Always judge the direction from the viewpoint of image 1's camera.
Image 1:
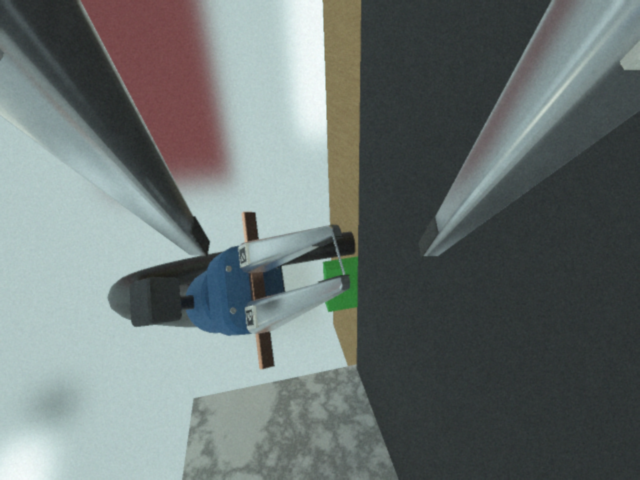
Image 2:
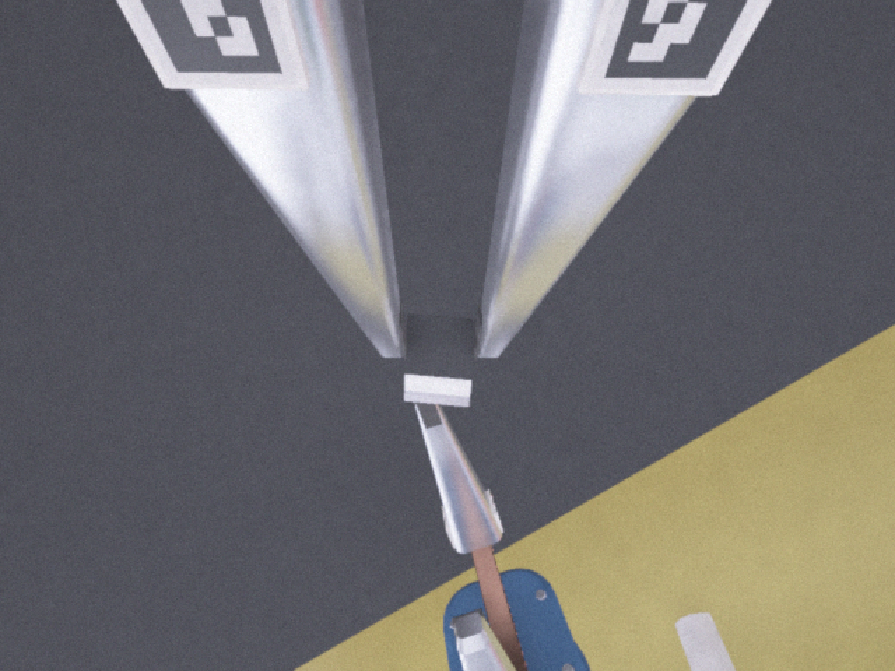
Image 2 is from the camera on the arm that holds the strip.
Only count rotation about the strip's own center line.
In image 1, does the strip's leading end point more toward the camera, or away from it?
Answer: Toward
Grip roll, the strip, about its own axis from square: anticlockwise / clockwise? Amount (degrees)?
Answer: 6° anticlockwise
